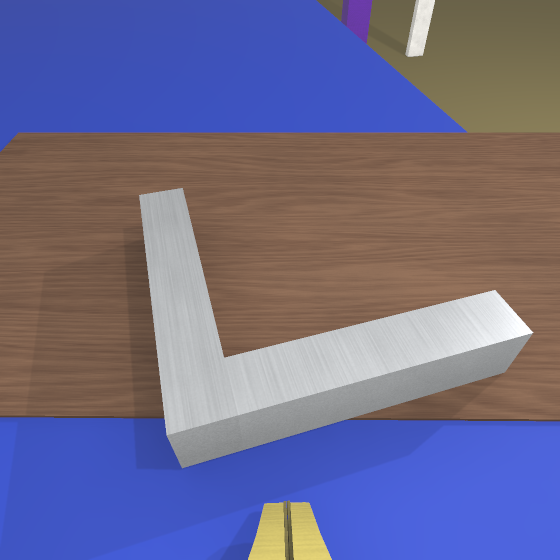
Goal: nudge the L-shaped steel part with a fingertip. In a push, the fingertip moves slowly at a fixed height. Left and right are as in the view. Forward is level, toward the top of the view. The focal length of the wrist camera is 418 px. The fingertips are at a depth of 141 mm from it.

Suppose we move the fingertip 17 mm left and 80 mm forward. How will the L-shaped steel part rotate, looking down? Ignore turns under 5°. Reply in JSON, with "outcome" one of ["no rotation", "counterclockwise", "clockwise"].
{"outcome": "clockwise"}
